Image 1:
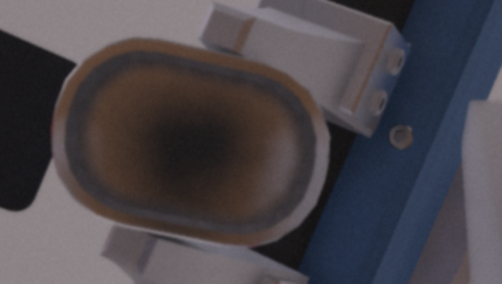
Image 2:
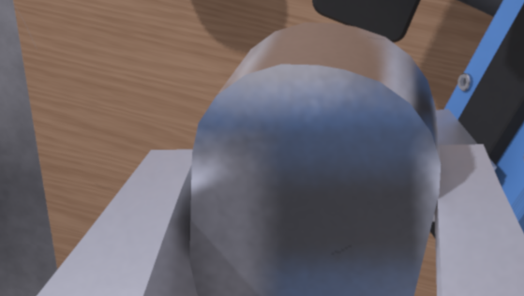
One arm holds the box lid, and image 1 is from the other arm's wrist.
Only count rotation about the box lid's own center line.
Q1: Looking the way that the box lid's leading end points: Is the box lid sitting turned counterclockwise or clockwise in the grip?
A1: Clockwise

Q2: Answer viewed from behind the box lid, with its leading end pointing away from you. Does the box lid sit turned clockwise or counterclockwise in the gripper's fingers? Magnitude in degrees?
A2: Clockwise, 12°

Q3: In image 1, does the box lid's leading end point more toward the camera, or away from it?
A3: Toward

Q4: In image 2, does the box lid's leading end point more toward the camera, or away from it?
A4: Away
